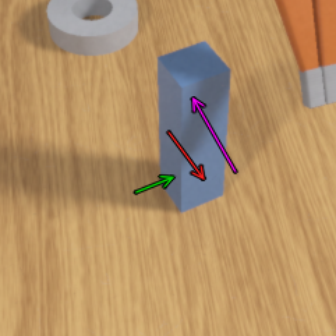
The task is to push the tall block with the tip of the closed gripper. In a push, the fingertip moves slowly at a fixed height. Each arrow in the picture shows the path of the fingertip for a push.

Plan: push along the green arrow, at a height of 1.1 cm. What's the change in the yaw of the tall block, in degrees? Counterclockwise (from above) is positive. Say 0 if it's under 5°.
-26
